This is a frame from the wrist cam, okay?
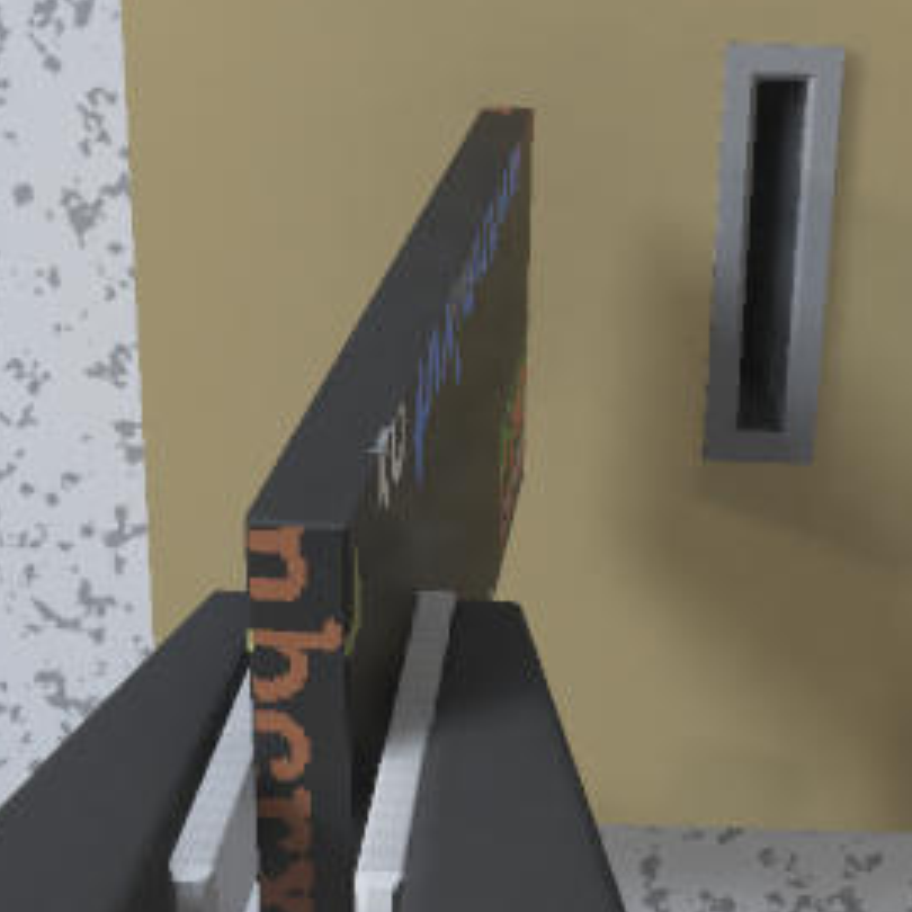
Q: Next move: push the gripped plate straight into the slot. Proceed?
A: No. Tilt the gripped plate's tail end 3° right and 3° up in the image, pivoting on its tip. Move the gripped plate 23.8 mm right. Then push it straight in.
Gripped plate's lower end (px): [504, 296]
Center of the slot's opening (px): [771, 262]
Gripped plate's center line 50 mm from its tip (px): [425, 523]
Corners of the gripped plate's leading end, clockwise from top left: [483, 105], [533, 107], [523, 474], [477, 471]
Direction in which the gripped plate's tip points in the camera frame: [0.06, -0.40, 0.91]
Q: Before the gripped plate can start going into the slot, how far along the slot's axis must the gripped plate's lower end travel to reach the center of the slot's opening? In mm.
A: Unclear when looking along the axis: about 9 to 28 mm. A side view would help.
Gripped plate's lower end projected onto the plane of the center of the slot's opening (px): [510, 266]
